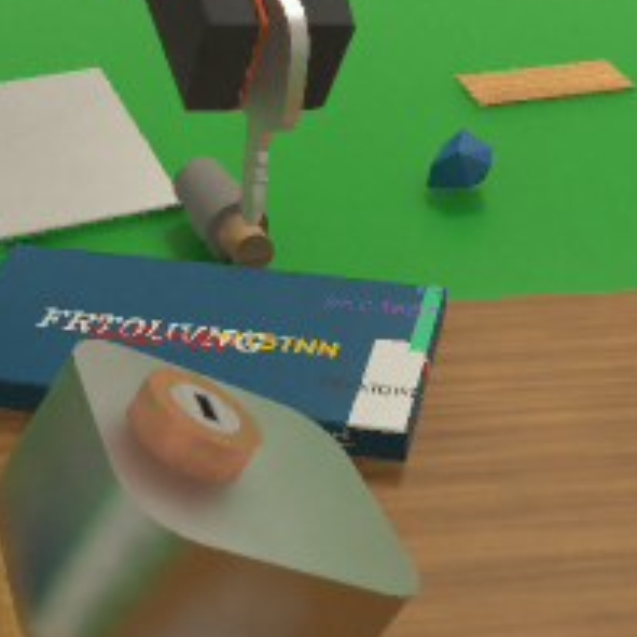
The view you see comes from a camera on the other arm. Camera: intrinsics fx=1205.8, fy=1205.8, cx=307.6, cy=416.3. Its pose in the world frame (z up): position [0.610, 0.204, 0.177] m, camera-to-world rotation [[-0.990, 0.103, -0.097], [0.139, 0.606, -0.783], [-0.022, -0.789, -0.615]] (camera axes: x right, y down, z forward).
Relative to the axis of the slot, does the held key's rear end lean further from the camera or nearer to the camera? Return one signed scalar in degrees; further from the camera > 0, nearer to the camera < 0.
-15
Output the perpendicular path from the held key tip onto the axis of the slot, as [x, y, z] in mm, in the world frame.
[-1.0, 30.6, 3.8]
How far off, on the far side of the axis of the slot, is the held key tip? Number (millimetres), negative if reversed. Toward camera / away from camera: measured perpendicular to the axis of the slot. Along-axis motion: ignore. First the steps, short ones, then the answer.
Tip at (250, 224), slot at (205, 407)
Gap along the axis ≈ 21.2 mm
Pushed straight in, it lands at (189, 321)
Its miss has a component of 63.1 px further from the camera
Scale that way ≈ 2.16 px/mm
Offset = 63.1 / 2.16 = 29.2 mm
Final answer: 29.2
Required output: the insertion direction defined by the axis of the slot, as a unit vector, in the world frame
[0.58, 0.12, -0.81]
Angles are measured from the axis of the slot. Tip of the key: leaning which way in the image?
Right
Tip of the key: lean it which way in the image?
Left
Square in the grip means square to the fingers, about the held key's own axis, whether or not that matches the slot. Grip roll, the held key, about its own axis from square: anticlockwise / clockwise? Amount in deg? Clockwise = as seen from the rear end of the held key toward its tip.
Hard to tell from this view: probably between 10° clockwise and 31° anticlockwise. I'd look again from closer, or from another side.
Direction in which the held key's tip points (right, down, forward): [-0.11, 0.81, 0.58]
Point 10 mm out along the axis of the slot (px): (238, 357)
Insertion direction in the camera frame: [-0.54, 0.77, 0.35]
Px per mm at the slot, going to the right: 6.4
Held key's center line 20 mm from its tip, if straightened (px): (313, 124)
